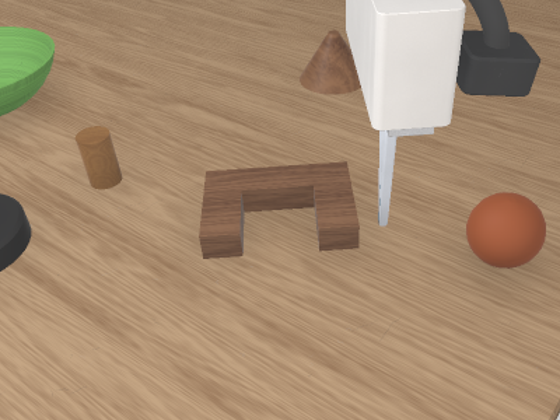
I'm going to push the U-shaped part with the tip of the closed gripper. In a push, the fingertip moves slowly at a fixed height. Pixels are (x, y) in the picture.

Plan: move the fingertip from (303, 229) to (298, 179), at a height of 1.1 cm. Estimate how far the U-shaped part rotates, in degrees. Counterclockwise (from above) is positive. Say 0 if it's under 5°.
18
